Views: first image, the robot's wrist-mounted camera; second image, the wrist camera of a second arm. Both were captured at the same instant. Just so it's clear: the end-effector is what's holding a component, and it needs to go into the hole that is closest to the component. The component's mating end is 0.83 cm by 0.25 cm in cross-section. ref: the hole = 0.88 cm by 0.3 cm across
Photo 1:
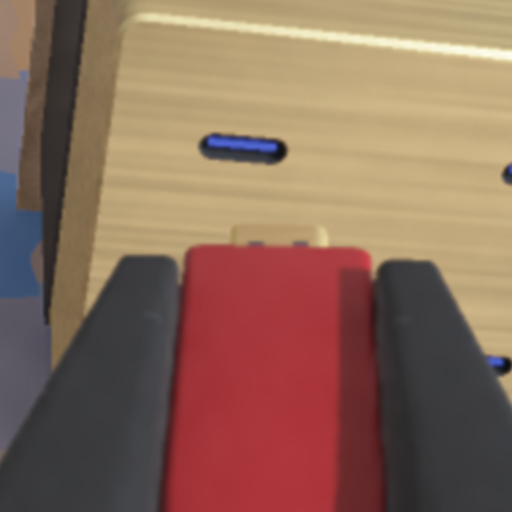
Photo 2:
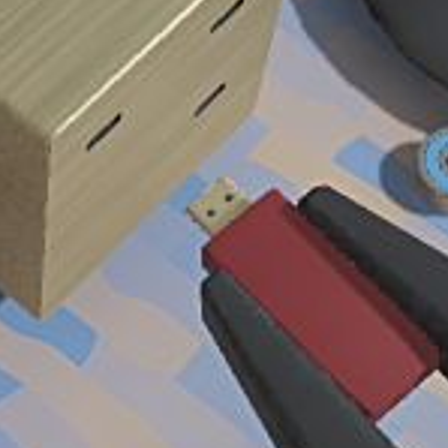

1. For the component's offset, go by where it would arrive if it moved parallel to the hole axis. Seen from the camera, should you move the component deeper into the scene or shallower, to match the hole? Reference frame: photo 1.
Deeper

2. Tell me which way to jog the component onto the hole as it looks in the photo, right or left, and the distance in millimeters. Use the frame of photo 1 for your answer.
Left, 1.4 millimeters

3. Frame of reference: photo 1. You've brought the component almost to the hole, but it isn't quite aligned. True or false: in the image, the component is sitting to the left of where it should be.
False

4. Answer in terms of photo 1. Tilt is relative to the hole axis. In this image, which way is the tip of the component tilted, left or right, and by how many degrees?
Right, 8.2 degrees

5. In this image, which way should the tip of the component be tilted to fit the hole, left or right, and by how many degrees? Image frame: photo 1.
Left, 8.2 degrees

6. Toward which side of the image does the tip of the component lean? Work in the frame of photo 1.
Right

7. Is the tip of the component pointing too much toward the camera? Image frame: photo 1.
No

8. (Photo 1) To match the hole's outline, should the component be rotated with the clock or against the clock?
with

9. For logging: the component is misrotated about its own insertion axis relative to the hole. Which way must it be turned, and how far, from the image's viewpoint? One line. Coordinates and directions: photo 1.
clockwise 10.0 degrees

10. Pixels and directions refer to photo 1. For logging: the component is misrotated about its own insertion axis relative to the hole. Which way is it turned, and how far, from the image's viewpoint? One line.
counterclockwise 10.0 degrees
